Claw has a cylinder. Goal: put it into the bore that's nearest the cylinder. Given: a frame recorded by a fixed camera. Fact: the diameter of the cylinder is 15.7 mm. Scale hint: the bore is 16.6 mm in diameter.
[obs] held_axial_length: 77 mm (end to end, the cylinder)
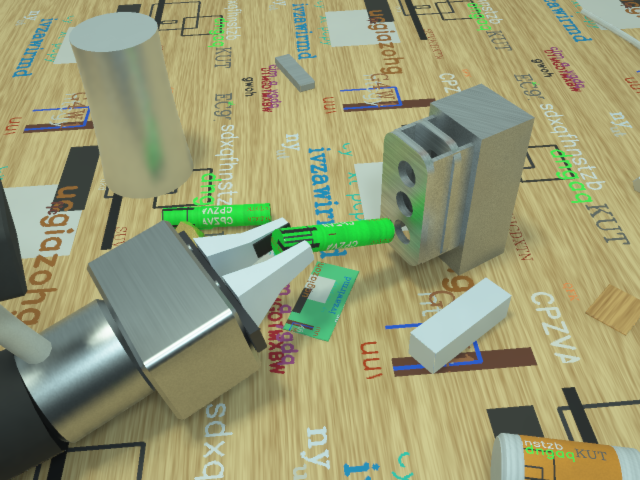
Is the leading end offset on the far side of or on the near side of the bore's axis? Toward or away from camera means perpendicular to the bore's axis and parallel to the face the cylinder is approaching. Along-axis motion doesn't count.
far side
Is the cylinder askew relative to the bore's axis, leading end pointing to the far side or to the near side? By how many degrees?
11.9° to the far side
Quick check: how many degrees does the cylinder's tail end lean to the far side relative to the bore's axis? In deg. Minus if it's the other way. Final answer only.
-11.9
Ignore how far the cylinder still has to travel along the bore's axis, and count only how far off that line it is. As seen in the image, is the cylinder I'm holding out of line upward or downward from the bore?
upward
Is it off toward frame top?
Yes
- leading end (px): (386, 230)
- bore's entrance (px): (402, 232)
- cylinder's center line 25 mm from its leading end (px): (353, 234)
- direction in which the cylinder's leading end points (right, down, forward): [0.85, -0.10, 0.52]
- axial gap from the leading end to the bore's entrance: 8 mm
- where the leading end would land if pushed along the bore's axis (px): (397, 225)
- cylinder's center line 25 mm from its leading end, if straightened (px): (353, 245)
